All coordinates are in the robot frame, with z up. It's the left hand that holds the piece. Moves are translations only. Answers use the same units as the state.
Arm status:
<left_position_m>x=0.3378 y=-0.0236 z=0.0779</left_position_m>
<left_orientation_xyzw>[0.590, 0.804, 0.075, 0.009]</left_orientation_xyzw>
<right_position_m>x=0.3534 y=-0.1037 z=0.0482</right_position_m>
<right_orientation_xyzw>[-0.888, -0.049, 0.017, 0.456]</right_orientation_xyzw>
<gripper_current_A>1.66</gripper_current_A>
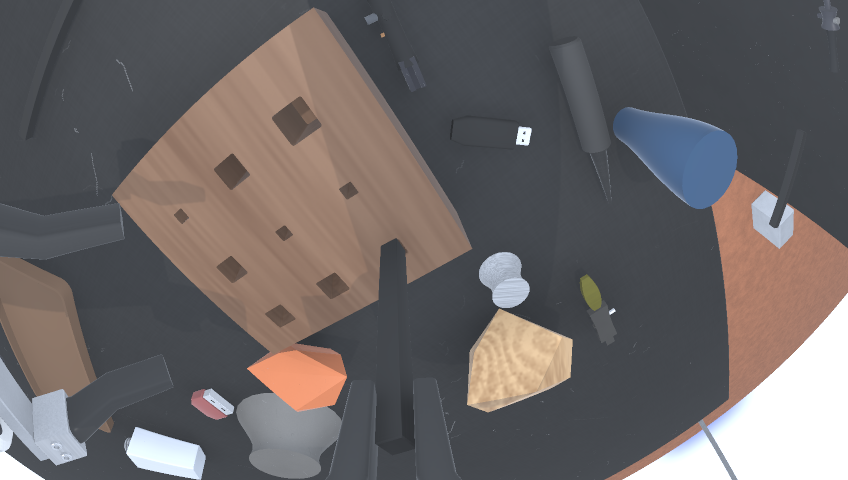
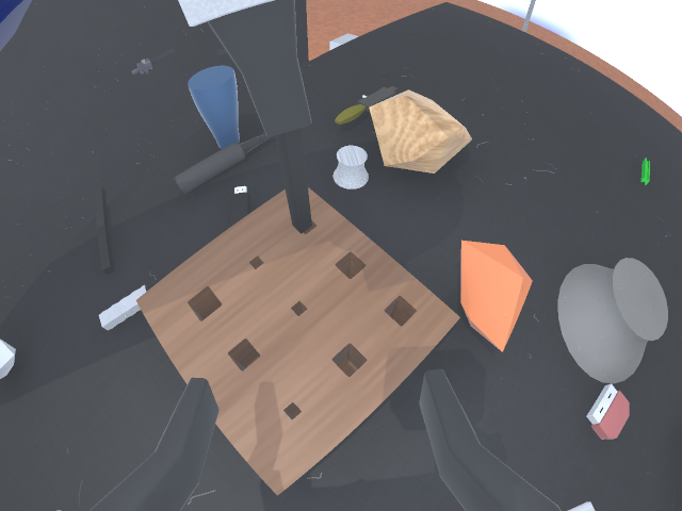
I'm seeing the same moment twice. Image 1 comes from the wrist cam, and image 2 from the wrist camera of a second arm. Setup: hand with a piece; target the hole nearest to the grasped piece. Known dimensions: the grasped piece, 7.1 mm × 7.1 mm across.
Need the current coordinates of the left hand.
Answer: x=0.3378 y=-0.0236 z=0.0779
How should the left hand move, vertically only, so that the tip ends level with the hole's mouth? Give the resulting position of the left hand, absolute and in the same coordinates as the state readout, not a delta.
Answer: x=0.3378 y=-0.0236 z=0.0767
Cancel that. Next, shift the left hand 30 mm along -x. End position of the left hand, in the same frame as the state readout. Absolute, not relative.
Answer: x=0.3078 y=-0.0236 z=0.0779
